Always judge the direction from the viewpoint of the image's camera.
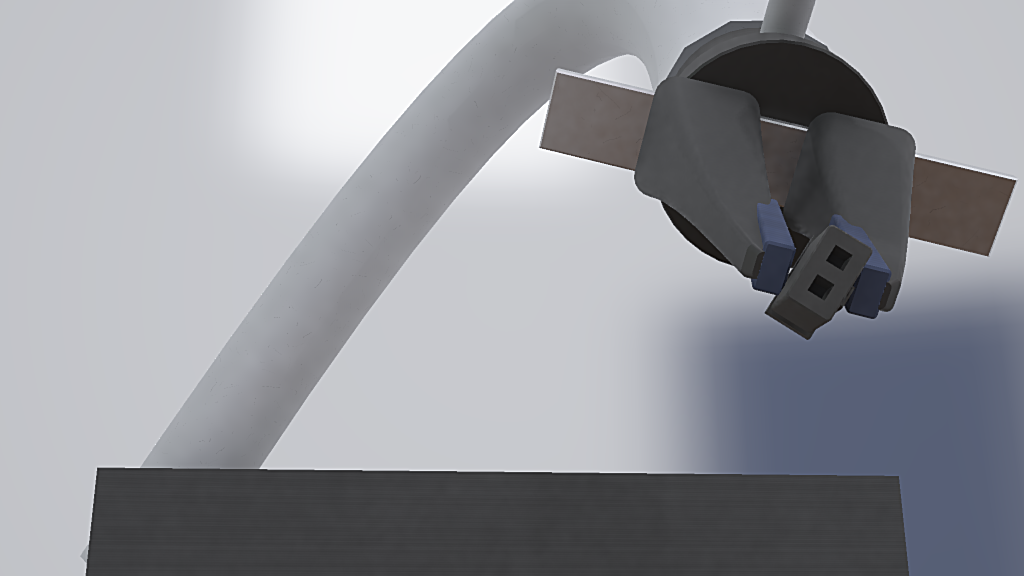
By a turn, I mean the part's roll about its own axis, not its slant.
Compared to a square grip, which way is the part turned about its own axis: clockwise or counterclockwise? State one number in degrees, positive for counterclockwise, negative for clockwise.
-19
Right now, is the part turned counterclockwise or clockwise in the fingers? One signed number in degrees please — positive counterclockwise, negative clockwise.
-19
